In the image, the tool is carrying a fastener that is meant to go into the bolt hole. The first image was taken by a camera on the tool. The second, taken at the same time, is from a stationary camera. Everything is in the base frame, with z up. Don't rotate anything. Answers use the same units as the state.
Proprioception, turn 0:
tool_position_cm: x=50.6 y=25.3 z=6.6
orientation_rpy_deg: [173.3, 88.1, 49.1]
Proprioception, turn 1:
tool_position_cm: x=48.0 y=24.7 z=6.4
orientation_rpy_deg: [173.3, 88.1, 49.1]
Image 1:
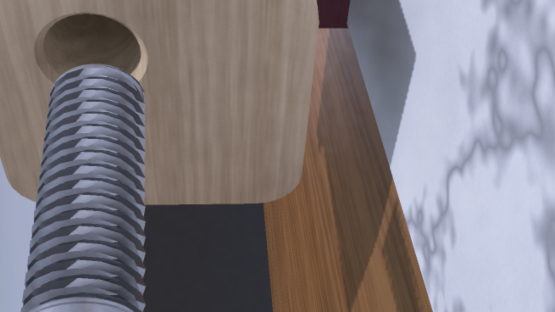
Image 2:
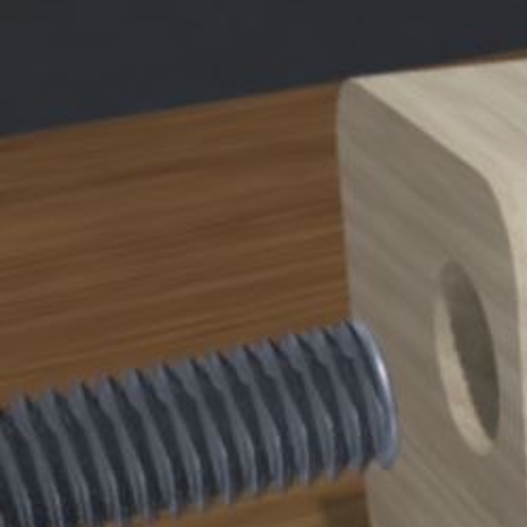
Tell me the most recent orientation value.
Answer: [173.3, 88.1, 49.1]
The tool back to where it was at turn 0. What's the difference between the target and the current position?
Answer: x=2.6 y=0.6 z=0.2
